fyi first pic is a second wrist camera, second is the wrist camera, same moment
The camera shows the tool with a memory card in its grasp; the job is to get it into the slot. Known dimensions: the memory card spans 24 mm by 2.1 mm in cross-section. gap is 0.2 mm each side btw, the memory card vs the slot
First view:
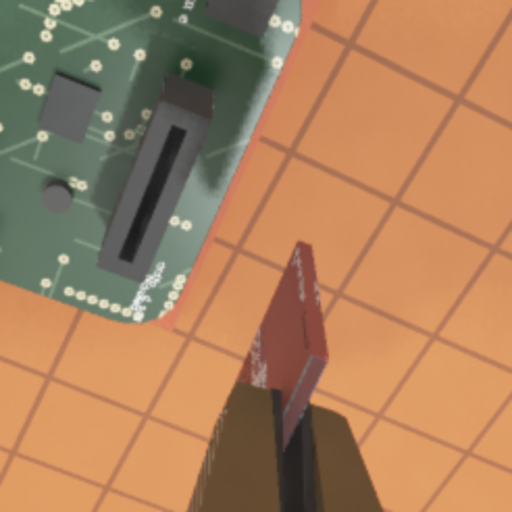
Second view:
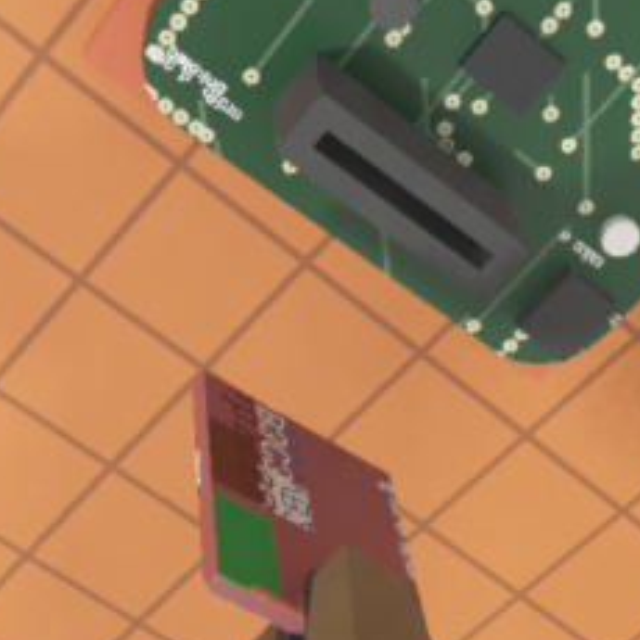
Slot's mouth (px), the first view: [151, 196]
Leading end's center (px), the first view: [272, 314]
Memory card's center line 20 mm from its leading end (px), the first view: [276, 388]
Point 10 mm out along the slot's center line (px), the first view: [145, 224]
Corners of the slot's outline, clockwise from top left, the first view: [171, 124], [187, 130], [132, 263], [117, 258]
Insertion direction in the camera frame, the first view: [0.01, -0.52, 0.86]
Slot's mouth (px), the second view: [405, 202]
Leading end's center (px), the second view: [293, 429]
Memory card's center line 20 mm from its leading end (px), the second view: [312, 551]
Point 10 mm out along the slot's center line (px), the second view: [416, 242]
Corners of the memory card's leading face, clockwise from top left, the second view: [203, 368], [389, 472], [377, 486], [191, 383]
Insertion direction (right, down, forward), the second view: [-0.03, -0.58, 0.81]
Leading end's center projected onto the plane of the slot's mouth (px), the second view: [286, 330]
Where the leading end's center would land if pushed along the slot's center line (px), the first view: [270, 247]
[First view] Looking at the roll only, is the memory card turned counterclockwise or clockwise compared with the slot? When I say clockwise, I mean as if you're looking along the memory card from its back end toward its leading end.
Counterclockwise
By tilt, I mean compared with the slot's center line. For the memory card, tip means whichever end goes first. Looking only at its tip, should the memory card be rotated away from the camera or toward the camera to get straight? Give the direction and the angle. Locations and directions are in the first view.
Toward the camera, 3°
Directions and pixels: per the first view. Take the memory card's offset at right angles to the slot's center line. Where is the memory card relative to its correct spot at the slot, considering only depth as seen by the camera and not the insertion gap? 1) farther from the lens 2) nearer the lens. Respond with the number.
1
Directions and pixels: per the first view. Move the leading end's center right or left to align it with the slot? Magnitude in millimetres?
Left, 19.2 mm
